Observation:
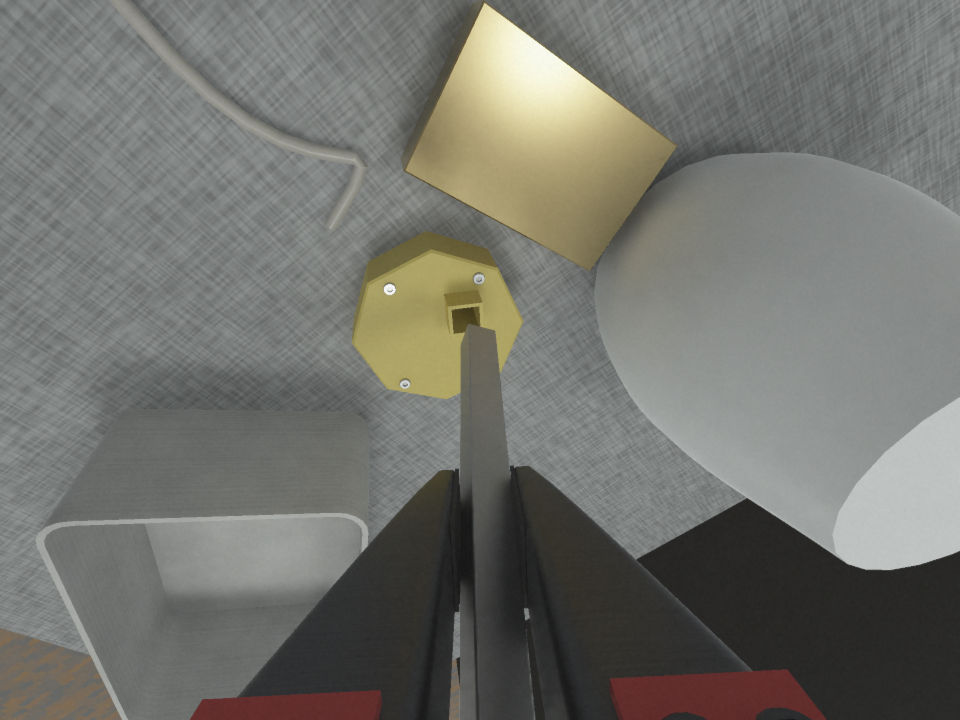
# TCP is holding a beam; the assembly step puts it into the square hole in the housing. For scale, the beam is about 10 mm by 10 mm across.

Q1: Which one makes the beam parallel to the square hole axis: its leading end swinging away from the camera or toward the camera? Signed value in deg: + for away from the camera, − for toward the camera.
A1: 0.5
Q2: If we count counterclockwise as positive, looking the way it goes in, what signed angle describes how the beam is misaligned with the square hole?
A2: -19.7°
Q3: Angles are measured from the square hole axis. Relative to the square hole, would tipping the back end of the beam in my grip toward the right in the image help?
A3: Yes
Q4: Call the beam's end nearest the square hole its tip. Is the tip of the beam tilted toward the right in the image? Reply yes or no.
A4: yes
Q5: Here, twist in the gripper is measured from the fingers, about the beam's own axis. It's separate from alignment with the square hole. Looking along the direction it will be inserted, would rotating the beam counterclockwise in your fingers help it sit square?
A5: Yes
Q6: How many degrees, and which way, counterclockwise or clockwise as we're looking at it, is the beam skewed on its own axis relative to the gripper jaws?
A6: 19.7 degrees clockwise
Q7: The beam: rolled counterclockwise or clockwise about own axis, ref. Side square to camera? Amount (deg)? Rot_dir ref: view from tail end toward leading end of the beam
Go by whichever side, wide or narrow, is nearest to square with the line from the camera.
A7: 19.7° clockwise
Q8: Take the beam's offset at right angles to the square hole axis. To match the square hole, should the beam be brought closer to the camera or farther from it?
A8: Farther
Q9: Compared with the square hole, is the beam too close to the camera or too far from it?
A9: Too close
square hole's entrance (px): [466, 320]
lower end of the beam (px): [477, 338]
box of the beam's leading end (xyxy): [459, 323, 496, 353]
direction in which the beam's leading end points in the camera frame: [-0.03, -0.59, 0.80]
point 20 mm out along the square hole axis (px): [474, 346]
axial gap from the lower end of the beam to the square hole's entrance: 28.2 mm
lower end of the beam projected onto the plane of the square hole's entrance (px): [465, 302]
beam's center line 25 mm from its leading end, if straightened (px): [491, 380]
